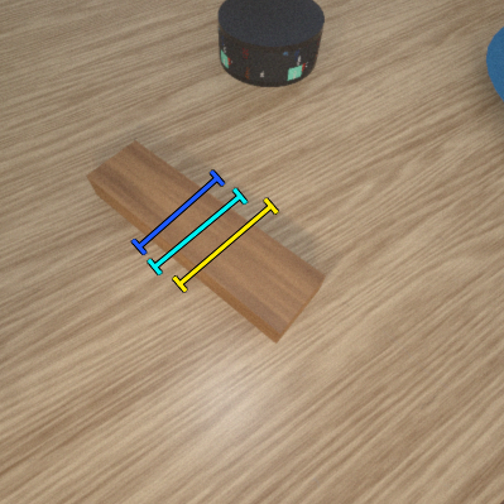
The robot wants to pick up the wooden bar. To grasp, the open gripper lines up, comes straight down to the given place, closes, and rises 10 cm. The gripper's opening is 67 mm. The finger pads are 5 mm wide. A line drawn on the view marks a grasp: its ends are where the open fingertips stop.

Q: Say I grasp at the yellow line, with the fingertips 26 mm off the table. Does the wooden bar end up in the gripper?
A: No
